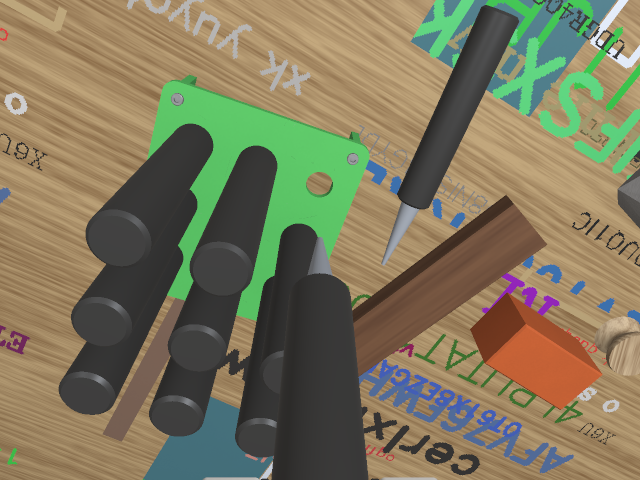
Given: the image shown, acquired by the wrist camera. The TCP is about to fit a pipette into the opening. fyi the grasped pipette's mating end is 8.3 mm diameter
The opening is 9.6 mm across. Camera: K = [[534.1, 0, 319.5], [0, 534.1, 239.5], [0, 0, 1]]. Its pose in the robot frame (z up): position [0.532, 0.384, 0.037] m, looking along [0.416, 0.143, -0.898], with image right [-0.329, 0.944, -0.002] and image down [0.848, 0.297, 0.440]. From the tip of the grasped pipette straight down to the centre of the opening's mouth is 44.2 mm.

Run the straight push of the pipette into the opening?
Yes. It's lined up and straight, so push it straight in.

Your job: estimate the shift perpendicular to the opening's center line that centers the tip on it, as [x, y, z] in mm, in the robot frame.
[0.2, -0.2, 0.0]

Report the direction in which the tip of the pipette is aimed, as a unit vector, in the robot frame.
[0.00, 0.00, -1.00]
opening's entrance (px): (319, 184)
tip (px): (319, 239)
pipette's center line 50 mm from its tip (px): (319, 351)
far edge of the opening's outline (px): (319, 197)
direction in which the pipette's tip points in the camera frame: [0.00, -0.44, 0.90]
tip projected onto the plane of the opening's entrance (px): (320, 184)
